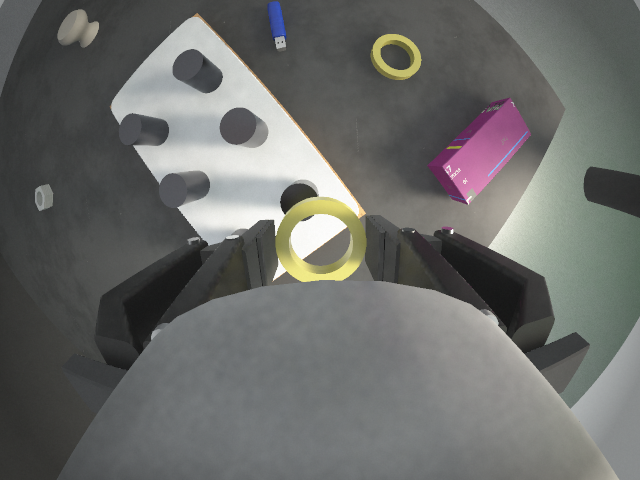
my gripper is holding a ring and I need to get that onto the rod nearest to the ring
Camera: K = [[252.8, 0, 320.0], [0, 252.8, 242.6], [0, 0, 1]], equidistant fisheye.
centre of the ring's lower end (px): (320, 238)
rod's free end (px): (299, 202)
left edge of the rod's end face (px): (280, 202)
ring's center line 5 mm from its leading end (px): (320, 242)
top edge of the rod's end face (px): (299, 183)
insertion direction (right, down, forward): [-0.01, -0.31, 0.95]
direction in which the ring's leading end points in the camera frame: [-0.01, -0.35, 0.94]
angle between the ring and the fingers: 2.5°
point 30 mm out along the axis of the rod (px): (295, 212)
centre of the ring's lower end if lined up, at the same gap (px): (295, 210)
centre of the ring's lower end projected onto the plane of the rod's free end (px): (320, 226)
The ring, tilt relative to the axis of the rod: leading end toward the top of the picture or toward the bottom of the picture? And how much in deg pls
up, 2.5°
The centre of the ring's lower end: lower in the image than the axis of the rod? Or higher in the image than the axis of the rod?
lower
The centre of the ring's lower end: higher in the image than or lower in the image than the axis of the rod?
lower
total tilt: 2.5°
